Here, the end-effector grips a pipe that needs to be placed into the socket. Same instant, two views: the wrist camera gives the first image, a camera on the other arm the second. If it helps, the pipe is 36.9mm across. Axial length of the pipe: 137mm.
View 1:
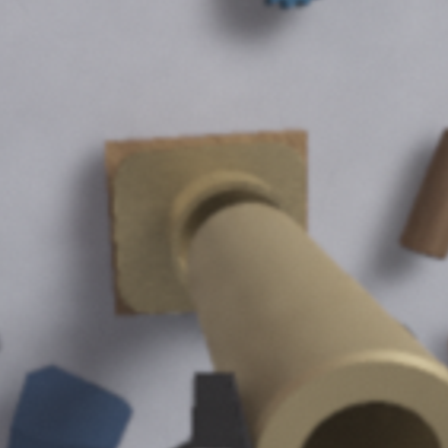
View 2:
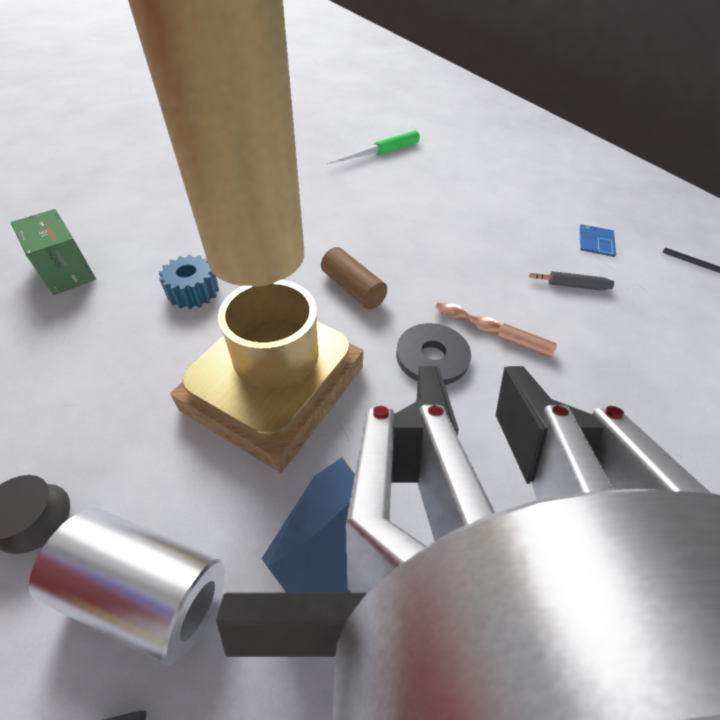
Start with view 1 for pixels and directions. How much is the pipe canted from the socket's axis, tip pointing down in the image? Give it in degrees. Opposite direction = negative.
0
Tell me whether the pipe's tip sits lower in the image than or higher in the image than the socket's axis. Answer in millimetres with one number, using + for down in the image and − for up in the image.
-0.1
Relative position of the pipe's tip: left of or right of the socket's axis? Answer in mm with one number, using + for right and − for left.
0.0
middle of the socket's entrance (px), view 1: [235, 246]
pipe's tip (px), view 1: [248, 265]
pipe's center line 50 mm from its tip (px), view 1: [275, 311]
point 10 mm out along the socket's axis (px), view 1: [239, 252]
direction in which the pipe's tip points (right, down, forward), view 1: [0.01, -0.32, 0.95]
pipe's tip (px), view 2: [256, 254]
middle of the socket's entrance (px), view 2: [267, 311]
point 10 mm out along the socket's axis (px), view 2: [264, 294]
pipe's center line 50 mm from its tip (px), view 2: [230, 117]
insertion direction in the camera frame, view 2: [-0.03, 0.63, 0.77]
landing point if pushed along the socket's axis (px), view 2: [267, 311]
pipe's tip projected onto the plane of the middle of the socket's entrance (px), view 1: [235, 245]
